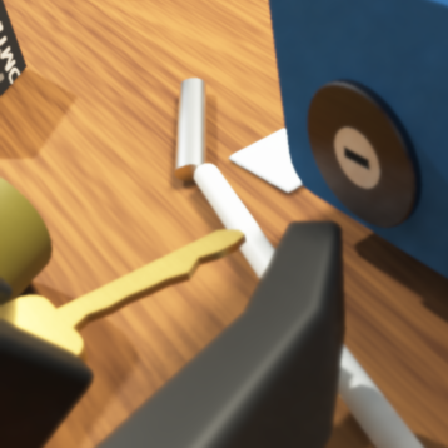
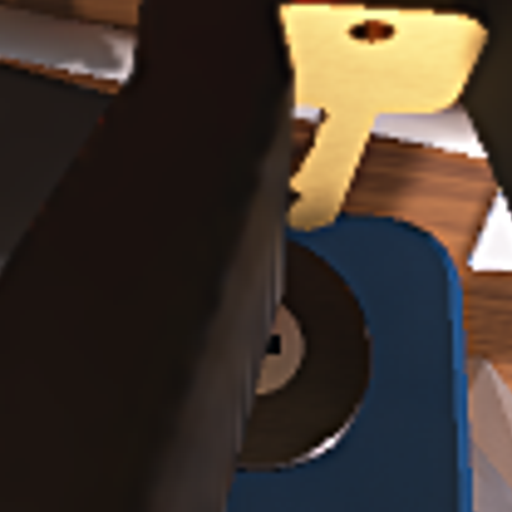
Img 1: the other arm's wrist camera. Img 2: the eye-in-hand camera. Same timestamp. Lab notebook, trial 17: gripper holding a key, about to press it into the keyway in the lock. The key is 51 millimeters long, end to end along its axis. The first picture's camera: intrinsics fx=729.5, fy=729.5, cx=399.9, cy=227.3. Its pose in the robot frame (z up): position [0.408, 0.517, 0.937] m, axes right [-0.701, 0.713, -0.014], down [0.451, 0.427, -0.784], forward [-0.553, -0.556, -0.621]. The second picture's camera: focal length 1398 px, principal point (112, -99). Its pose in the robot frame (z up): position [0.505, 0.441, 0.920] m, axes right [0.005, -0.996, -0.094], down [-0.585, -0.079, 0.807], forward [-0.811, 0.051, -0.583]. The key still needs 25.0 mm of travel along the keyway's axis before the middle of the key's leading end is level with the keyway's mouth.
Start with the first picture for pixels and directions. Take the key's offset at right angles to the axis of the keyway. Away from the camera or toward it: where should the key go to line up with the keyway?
Toward it

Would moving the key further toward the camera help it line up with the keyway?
Yes

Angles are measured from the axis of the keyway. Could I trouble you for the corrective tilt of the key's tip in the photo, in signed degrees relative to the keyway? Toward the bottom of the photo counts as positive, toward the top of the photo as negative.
-2°

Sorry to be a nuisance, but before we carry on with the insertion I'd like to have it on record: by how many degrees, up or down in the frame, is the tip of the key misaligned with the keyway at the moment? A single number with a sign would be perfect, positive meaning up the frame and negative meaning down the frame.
-2°

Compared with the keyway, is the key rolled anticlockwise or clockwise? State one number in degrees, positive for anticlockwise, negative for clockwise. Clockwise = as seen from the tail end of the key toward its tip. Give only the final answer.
1

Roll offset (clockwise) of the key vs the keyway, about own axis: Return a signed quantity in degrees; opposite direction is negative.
-1

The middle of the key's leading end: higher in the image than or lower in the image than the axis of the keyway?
Lower

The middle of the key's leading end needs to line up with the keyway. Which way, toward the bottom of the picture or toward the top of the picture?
Up

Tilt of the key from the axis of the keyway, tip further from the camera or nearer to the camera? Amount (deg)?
Further, 1°

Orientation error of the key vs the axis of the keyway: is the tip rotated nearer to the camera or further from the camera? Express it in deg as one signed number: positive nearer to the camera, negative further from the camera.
-1
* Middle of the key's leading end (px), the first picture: (243, 234)
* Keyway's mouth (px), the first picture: (356, 158)
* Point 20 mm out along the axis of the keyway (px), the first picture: (272, 204)
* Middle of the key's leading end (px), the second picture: (301, 221)
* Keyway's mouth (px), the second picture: (252, 343)
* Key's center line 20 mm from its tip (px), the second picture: (326, 149)
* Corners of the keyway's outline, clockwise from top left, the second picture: (224, 330), (281, 336), (280, 355), (223, 350)
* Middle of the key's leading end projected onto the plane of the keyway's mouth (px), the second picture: (278, 300)
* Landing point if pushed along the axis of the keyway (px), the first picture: (347, 176)

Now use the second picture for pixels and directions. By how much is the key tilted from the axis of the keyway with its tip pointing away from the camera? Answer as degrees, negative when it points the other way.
2

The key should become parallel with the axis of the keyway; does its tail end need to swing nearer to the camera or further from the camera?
Further

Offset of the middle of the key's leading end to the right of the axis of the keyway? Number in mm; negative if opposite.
1.8

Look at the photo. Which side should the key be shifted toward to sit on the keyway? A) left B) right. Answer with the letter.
A
